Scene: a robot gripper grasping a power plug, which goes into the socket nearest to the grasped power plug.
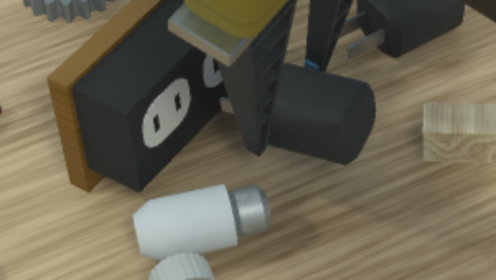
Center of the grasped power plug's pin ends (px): (228, 91)
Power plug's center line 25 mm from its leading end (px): (288, 106)
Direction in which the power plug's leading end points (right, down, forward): [-0.93, -0.25, 0.29]
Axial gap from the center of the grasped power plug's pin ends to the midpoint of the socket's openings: 7.7 mm
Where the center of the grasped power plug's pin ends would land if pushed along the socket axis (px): (211, 83)
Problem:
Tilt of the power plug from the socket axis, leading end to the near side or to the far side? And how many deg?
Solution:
Near side, 3°
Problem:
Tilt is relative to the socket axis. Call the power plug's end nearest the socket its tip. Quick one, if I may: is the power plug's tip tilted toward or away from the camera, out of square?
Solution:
Toward
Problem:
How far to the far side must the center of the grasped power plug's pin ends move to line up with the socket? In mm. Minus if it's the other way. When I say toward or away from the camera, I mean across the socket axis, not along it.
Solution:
0.6
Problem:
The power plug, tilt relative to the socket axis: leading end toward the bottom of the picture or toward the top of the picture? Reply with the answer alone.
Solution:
Down
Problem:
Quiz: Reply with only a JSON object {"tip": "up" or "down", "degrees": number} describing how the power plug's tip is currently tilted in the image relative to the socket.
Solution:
{"tip": "down", "degrees": 10}
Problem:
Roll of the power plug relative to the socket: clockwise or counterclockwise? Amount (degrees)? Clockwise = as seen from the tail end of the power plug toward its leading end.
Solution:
Counterclockwise, 5°
